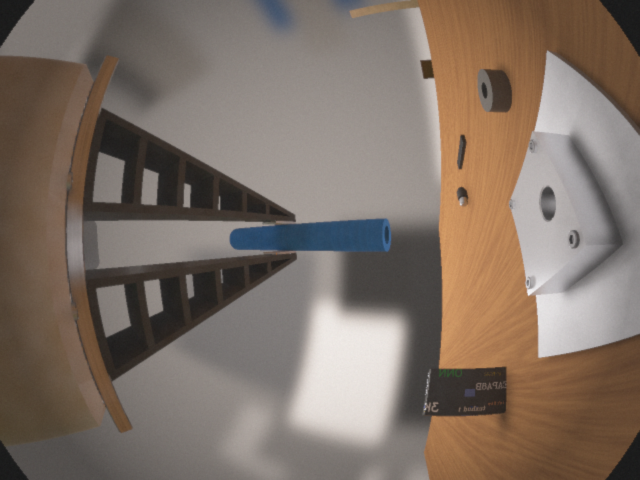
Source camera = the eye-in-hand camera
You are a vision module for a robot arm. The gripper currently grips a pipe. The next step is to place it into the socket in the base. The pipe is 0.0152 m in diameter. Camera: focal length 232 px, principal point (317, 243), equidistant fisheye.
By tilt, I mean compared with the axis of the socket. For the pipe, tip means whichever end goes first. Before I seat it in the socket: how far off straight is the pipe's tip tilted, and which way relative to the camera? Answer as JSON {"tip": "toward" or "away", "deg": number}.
{"tip": "toward", "deg": 7}
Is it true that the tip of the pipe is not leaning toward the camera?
No
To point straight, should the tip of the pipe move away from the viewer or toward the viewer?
away
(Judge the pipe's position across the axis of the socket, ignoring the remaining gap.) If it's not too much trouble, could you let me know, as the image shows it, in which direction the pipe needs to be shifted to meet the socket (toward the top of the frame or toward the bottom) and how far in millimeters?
Toward the top of the frame, 13 mm
